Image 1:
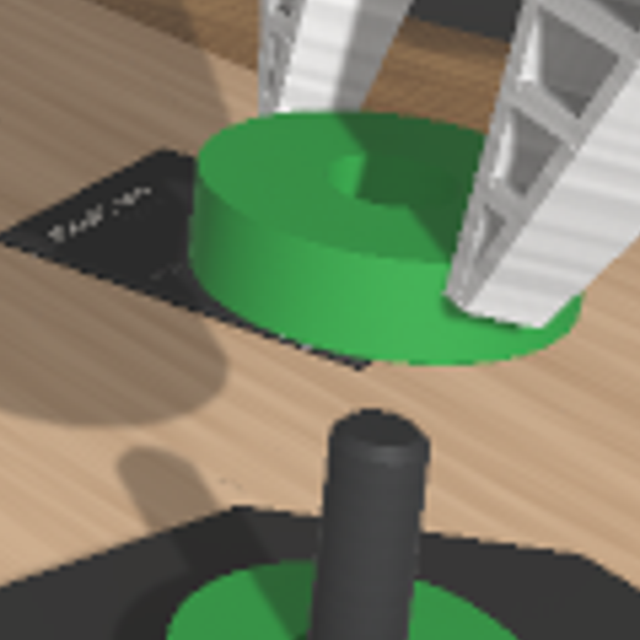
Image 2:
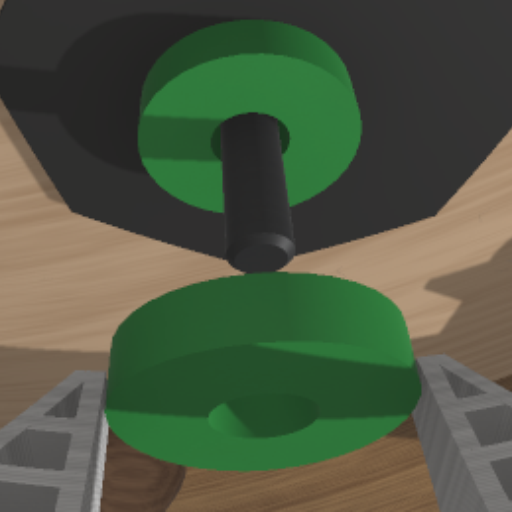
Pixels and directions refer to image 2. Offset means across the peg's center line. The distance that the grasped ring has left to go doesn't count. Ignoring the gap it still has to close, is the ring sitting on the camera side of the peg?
No

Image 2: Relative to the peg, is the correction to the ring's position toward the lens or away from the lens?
Toward the lens

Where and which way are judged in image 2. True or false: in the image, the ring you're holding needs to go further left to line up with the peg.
False
